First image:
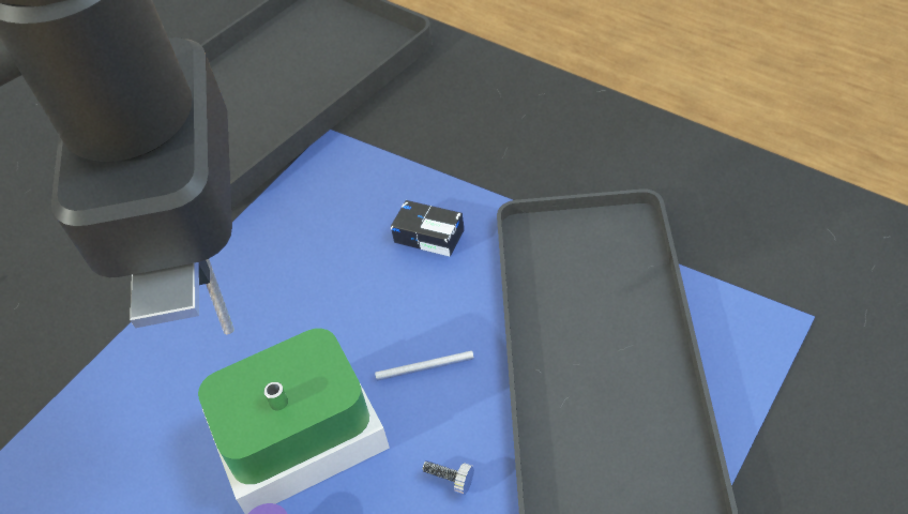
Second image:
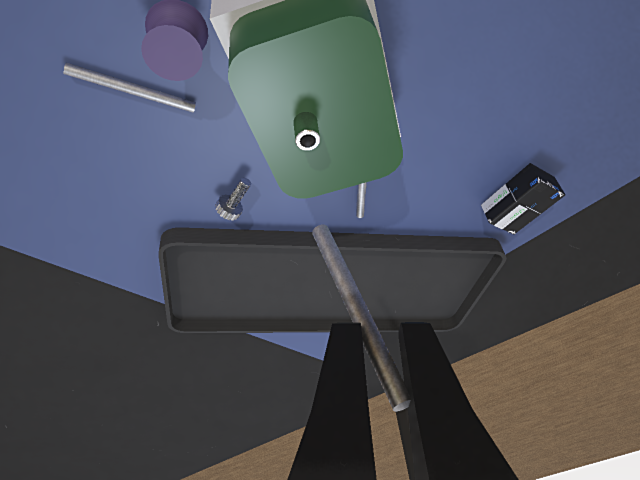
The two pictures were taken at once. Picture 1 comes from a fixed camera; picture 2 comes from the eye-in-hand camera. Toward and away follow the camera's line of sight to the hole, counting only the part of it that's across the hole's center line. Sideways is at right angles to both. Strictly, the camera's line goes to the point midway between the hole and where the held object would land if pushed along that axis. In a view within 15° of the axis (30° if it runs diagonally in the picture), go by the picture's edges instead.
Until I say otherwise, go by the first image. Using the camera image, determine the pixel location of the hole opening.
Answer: x=273, y=389

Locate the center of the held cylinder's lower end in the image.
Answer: x=228, y=330

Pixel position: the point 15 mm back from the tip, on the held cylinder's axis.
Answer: x=218, y=303

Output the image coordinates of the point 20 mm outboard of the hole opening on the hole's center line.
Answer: x=262, y=365

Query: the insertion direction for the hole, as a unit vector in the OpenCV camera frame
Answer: [0.10, 0.65, 0.75]

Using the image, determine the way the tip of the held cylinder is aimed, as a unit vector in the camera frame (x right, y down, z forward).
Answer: [0.14, 0.80, 0.58]

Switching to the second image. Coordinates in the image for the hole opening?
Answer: x=307, y=141

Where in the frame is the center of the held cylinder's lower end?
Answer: x=320, y=230

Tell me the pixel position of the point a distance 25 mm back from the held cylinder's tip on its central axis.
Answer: x=353, y=301

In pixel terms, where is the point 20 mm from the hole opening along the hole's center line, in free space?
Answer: x=313, y=178

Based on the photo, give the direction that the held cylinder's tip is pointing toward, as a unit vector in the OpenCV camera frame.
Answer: [-0.33, -0.71, 0.62]

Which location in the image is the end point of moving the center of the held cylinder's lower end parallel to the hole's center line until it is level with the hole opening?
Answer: x=305, y=125

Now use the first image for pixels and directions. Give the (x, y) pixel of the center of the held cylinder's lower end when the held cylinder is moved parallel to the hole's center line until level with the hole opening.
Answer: x=258, y=393

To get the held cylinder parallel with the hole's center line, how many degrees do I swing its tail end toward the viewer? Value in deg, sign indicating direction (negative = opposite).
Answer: 13

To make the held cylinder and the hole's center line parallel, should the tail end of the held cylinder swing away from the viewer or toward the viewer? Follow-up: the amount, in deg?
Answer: 13° toward

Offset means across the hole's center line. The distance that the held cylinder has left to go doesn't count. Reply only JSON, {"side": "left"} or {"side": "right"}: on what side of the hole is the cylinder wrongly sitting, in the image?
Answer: {"side": "left"}

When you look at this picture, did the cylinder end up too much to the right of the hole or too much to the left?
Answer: left
